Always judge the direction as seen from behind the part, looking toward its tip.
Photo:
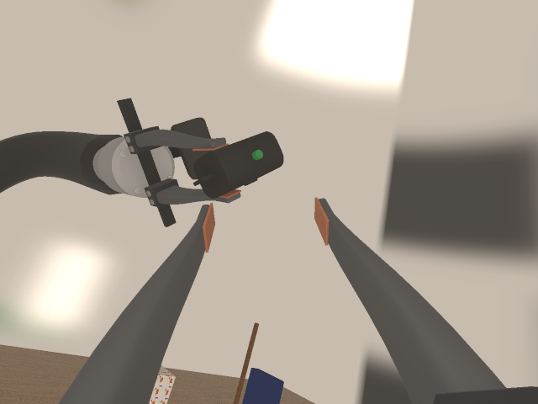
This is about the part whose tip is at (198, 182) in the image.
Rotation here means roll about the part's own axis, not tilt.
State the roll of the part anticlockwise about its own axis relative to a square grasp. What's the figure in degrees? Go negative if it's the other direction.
-18
